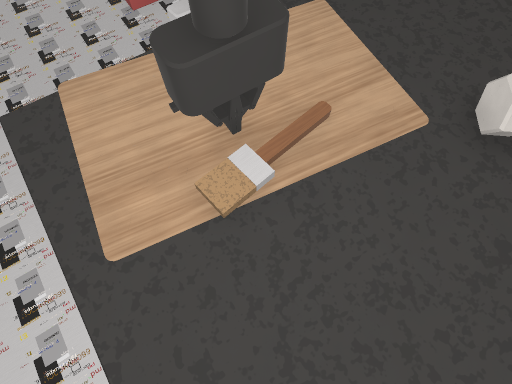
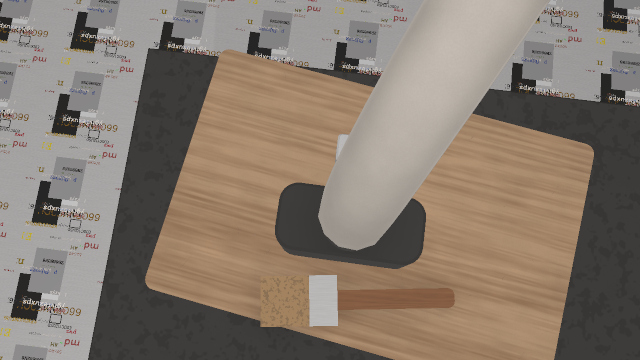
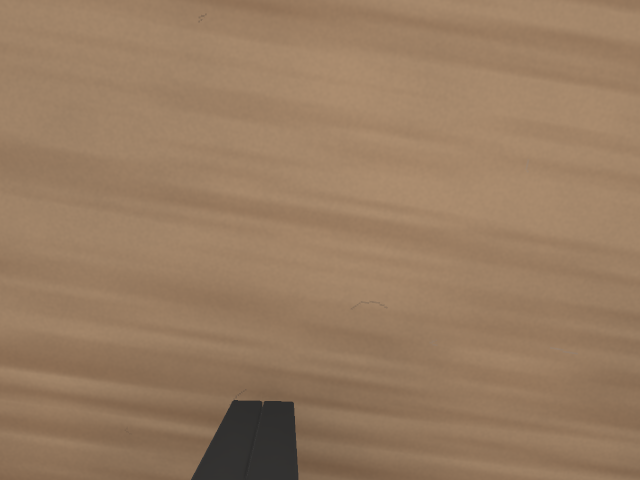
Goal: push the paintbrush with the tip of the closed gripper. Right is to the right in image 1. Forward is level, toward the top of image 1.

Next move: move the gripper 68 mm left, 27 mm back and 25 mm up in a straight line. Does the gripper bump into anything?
No
